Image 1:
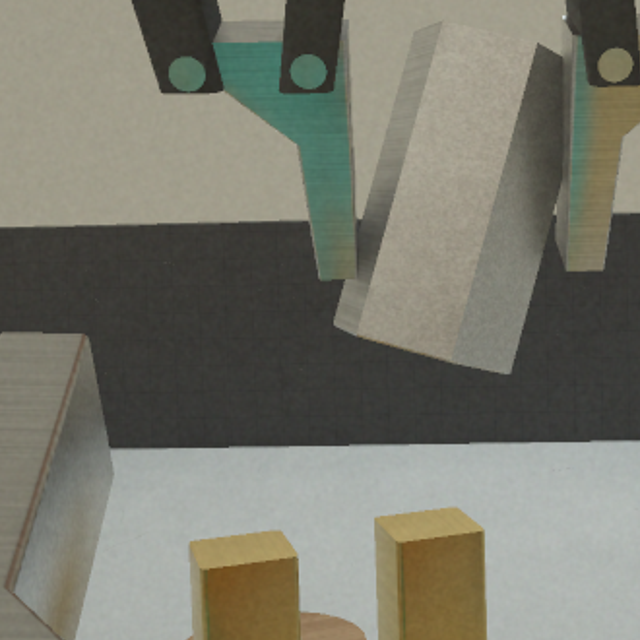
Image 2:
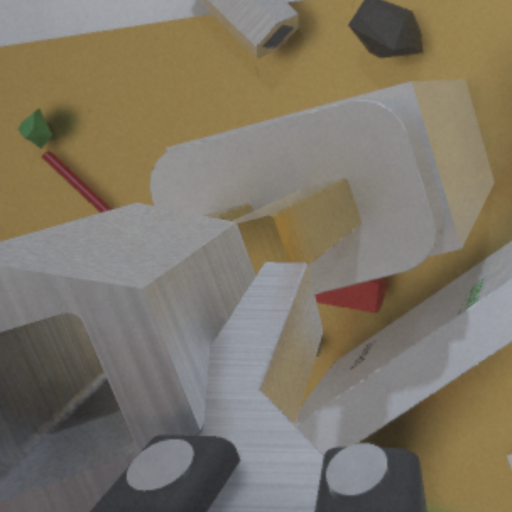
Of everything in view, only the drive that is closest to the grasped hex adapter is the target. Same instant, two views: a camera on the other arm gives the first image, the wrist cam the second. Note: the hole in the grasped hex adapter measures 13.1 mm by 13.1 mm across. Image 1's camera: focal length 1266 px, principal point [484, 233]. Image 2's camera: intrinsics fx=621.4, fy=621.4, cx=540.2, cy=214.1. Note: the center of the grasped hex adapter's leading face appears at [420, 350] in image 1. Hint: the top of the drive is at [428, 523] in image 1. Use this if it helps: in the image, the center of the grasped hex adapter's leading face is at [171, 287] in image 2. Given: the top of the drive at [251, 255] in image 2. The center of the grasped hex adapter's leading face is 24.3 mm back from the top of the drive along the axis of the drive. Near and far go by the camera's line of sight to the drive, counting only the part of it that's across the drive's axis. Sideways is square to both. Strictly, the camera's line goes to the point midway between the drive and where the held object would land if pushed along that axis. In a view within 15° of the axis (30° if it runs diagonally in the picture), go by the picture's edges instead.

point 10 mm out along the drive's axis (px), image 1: [426, 453]
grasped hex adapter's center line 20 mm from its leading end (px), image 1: [457, 213]
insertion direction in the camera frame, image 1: [0.03, 1.00, 0.07]
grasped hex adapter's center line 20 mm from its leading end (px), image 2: [123, 326]
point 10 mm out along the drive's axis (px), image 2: [224, 271]
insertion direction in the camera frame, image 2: [0.01, -0.22, 0.98]
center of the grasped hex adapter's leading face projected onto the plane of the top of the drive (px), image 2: [248, 244]
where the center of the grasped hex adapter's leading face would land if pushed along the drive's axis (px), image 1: [425, 519]
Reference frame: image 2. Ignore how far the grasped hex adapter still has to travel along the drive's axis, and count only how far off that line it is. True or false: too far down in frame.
False
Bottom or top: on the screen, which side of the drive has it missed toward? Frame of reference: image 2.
top
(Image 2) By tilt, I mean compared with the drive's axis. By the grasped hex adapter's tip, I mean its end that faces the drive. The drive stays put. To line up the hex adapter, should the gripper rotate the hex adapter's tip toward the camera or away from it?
Rotate the tip 18° toward the camera.
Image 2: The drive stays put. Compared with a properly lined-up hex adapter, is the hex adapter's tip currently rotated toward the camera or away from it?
The tip is rotated 18° away from the camera.
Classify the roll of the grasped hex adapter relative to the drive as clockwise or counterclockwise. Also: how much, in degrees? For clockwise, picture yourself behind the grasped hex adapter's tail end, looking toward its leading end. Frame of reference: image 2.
0°
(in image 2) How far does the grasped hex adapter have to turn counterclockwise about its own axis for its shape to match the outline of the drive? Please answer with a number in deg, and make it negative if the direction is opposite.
0
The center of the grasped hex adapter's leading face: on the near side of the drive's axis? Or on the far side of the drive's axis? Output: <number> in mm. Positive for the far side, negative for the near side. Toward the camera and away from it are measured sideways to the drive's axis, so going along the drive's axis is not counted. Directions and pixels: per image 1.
+2.1
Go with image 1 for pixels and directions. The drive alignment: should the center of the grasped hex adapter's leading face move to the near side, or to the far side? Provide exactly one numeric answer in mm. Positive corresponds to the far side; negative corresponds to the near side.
-2.1
